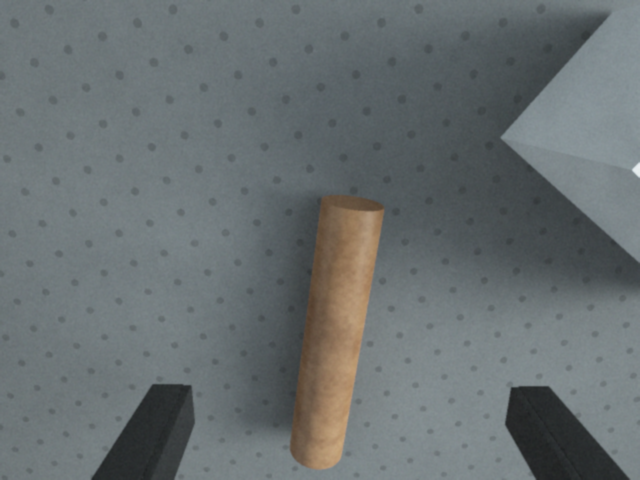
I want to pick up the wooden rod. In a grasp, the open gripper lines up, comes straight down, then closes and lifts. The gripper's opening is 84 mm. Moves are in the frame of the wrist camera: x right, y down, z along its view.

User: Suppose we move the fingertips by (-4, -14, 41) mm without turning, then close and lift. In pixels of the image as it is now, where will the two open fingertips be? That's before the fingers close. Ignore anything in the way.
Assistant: (214, 322) and (448, 324)

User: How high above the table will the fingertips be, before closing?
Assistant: 6 mm

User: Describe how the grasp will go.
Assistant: It's held firmly, and lifts cleanly.

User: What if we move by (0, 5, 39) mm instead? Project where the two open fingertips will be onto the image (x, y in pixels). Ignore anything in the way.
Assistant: (224, 379) and (461, 380)

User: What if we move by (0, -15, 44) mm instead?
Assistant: (227, 317) and (457, 319)
